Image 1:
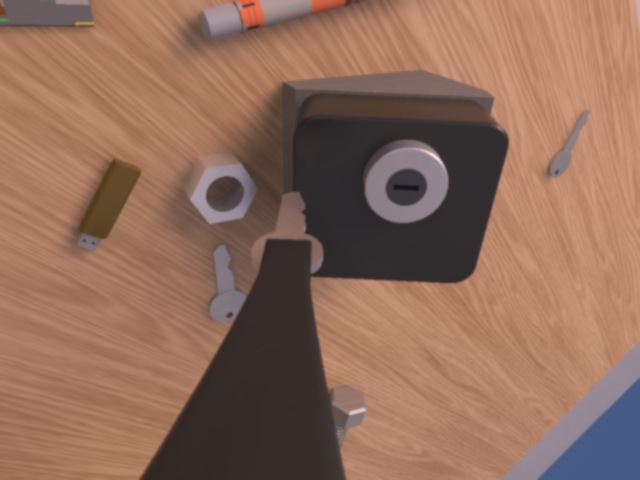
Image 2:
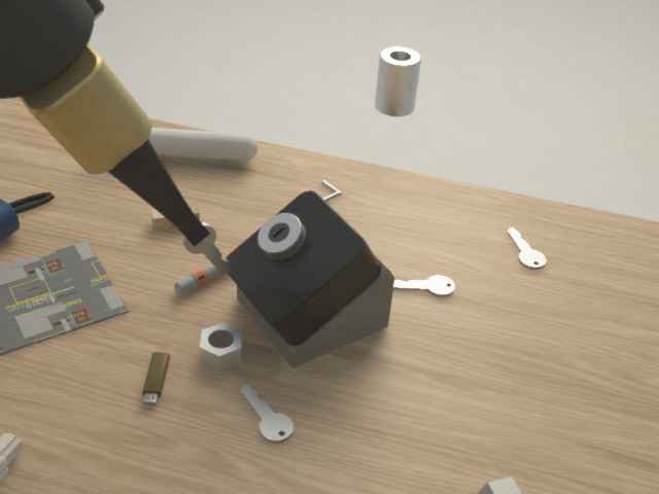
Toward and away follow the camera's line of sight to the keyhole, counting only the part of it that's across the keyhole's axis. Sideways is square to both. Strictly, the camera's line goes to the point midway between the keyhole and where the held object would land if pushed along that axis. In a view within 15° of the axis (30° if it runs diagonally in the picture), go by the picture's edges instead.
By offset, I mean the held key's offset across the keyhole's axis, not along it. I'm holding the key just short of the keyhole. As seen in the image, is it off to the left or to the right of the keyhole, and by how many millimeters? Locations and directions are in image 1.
To the left, 39 mm

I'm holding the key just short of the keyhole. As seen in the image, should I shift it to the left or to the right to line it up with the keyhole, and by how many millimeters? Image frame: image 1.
To the right, 39 mm
